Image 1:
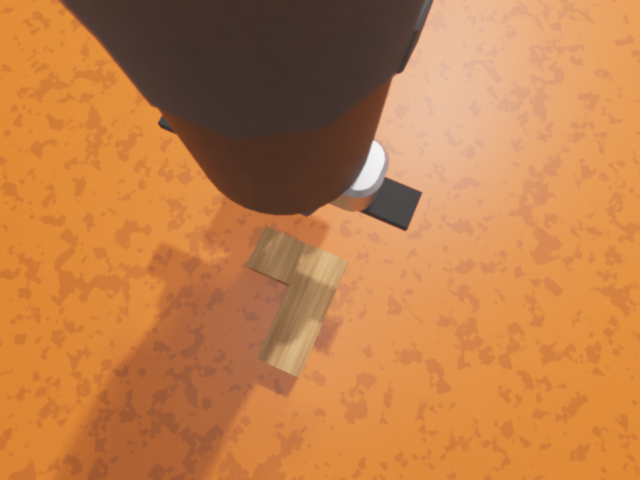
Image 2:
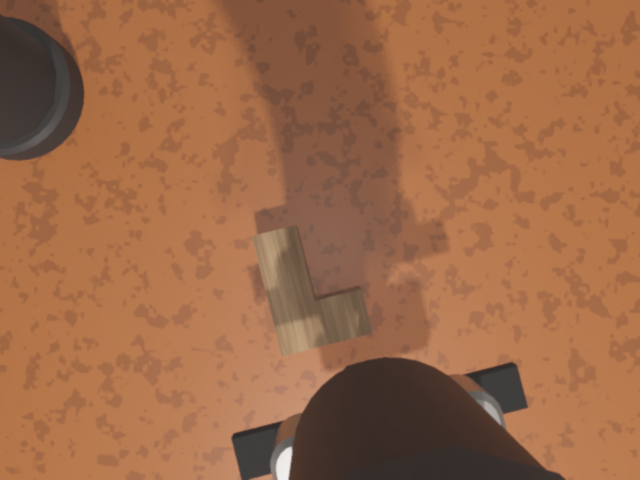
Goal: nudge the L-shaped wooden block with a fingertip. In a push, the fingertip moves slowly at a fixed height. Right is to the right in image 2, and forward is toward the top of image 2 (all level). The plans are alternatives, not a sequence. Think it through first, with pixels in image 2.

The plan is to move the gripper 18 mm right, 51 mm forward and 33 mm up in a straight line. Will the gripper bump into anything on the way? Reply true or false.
Path of the gripper's tip: (360, 365) to (397, 290)
Height above the table: 15 mm to 48 mm
Nothing is in the way.
Answer: false

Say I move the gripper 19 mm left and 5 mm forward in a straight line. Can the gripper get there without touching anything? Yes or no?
Path of the gripper's tip: (360, 365) to (330, 357)
Height above the table: 15 mm to 15 mm
Nothing is in the way.
Answer: Yes

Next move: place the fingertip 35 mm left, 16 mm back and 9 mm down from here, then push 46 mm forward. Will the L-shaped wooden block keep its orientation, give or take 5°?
Center of mass: (304, 295)
Path: (306, 386) to (306, 316)
Looking along the push, its line passes 1 mm right of the center of mass.
That leaves almost no lever to turn it.
Answer: Yes.

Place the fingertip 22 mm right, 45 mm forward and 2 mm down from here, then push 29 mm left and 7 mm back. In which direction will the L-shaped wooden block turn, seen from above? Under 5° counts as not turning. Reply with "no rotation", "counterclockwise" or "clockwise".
Center of mass: (304, 295)
Path: (393, 295) to (348, 306)
Looking along the push, its line passes 14 mm left of the center of mass.
Pushing on the left turns it clockwise.
Answer: clockwise

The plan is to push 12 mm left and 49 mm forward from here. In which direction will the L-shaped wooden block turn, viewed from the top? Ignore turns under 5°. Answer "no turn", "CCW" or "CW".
Center of mass: (304, 295)
Path: (360, 365) to (340, 288)
Looking along the push, its line passes 23 mm right of the center of mass.
Pushing on the right turns it counterclockwise.
Answer: CCW

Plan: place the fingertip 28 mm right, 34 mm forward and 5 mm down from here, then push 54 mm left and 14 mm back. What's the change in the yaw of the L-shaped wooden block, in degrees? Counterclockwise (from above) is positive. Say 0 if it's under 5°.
Center of mass: (304, 295)
Path: (402, 310) to (319, 332)
Looking along the push, its line passes 26 mm left of the center of mass.
Pushing on the left turns it clockwise.
Answer: -32
